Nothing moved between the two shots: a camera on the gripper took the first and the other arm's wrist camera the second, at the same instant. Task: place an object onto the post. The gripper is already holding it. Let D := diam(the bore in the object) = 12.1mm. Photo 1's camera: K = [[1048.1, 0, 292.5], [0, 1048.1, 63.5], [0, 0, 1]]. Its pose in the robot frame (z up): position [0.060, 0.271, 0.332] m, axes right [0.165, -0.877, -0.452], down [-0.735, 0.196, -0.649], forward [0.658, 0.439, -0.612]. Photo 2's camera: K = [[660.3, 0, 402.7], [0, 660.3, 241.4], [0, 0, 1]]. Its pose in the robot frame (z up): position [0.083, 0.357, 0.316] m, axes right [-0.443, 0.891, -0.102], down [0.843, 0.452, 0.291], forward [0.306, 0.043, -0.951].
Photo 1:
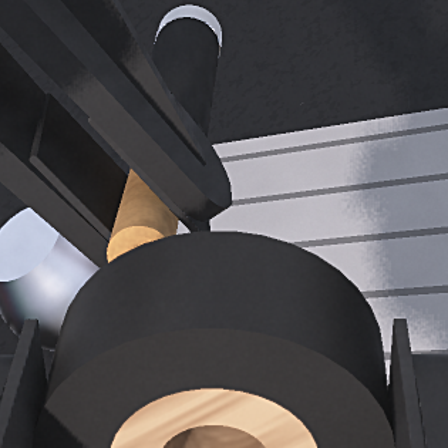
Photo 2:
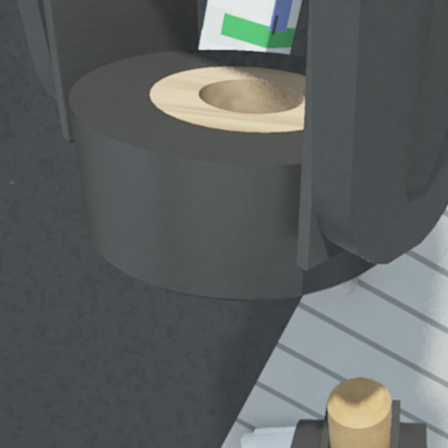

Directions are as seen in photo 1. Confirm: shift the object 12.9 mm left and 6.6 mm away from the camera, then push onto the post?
Not yet. Tilt the object's rear end 9.1° towards the camera, pivoting on its leading end. Then make that move, and push it straight on.
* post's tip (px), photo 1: [138, 258]
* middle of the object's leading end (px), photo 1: [221, 354]
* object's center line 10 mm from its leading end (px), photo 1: [217, 419]
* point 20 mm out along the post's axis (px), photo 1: [120, 336]
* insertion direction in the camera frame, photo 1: [-0.02, -0.34, 0.94]
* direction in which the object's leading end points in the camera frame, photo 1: [-0.01, -0.48, 0.88]
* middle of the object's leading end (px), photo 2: [251, 216]
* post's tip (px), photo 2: [359, 397]
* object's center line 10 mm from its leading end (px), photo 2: [251, 145]
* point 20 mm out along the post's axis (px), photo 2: [356, 301]
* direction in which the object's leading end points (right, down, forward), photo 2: [-0.12, 0.86, 0.50]
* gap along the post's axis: 30.5 mm
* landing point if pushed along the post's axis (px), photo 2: [273, 372]
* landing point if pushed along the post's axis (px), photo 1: [230, 231]
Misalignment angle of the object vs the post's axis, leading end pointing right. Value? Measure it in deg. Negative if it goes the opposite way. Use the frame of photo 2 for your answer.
-6.9
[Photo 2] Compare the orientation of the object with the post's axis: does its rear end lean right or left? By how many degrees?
6.9° right
